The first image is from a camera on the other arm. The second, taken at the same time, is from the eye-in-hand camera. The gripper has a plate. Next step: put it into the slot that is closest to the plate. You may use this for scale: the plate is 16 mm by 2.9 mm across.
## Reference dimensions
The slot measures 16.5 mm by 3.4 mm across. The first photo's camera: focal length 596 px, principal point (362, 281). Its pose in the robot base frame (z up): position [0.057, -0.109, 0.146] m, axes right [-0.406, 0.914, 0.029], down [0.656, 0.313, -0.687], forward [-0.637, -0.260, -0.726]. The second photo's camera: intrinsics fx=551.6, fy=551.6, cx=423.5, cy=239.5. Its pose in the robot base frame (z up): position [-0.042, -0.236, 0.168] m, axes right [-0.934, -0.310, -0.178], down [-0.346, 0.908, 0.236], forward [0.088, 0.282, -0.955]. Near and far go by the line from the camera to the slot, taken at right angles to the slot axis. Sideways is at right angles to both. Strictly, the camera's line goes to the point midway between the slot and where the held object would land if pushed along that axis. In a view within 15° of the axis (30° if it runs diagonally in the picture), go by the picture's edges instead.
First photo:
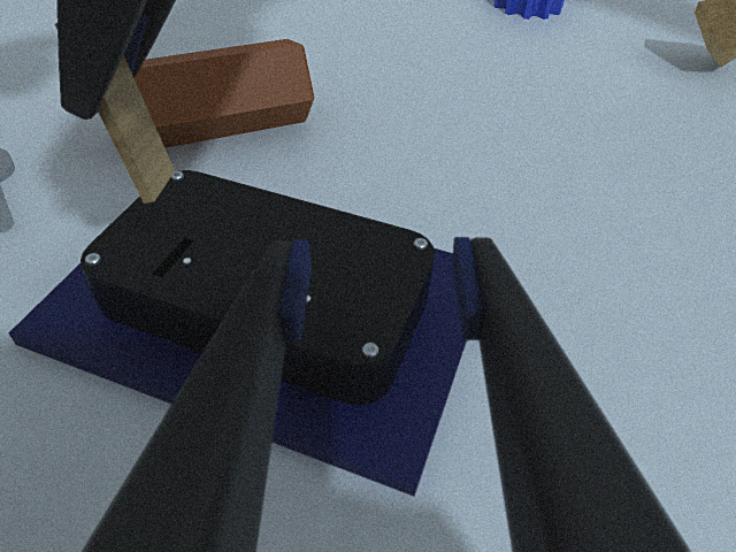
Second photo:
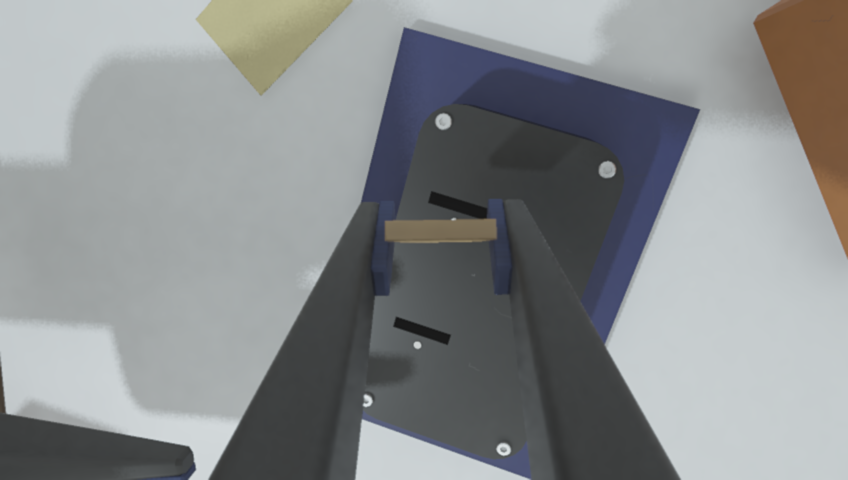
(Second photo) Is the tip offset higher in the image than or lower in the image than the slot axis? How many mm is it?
2.0 mm lower
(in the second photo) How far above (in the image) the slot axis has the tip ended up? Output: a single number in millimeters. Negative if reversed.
-2.0
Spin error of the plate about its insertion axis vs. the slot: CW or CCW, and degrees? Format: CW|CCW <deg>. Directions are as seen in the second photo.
CCW 18
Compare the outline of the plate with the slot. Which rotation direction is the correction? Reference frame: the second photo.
Clockwise
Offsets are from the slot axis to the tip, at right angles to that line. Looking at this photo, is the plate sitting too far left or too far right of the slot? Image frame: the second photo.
It's sitting too far left.
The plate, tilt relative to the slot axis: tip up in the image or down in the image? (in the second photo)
down
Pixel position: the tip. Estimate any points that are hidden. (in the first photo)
(160, 187)
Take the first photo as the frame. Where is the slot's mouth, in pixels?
(173, 257)
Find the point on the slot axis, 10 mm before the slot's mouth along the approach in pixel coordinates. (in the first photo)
(166, 231)
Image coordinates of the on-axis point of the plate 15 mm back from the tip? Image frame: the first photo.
(134, 132)
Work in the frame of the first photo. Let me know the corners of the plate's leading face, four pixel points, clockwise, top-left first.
(165, 173), (175, 171), (154, 202), (143, 204)
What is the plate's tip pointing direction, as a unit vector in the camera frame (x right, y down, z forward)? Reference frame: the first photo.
[0.21, 0.78, 0.59]
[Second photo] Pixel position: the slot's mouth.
(459, 206)
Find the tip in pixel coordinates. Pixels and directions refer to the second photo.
(442, 235)
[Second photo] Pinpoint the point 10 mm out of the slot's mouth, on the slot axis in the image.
(454, 213)
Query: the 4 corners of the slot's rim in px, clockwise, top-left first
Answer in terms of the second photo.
(431, 190), (491, 209), (487, 221), (427, 202)
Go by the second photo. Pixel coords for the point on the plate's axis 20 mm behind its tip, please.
(441, 233)
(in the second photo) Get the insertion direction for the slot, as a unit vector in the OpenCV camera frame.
[0.18, -0.24, 0.96]
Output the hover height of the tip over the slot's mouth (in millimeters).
25.8
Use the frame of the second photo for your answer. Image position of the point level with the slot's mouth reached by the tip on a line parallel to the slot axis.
(456, 213)
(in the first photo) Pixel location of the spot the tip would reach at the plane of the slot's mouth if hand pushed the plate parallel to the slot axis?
(179, 259)
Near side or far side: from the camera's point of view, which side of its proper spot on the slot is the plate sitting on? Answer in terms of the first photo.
Near side
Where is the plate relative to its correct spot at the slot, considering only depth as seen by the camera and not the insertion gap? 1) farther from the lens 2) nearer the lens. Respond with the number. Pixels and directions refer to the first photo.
2
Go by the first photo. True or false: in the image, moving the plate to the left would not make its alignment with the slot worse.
True
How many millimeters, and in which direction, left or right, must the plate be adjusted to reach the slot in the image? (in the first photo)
1.5 mm, left
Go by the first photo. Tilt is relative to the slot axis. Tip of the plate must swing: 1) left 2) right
1
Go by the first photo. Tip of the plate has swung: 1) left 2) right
2
